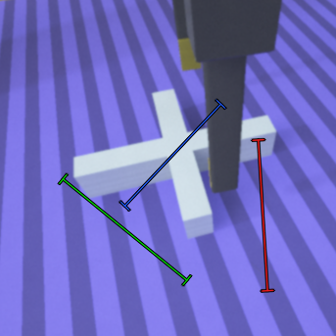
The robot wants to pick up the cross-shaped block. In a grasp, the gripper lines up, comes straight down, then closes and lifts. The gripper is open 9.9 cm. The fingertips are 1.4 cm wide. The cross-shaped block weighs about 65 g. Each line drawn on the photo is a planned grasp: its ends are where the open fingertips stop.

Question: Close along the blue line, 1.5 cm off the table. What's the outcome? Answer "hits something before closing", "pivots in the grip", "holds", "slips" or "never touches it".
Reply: holds
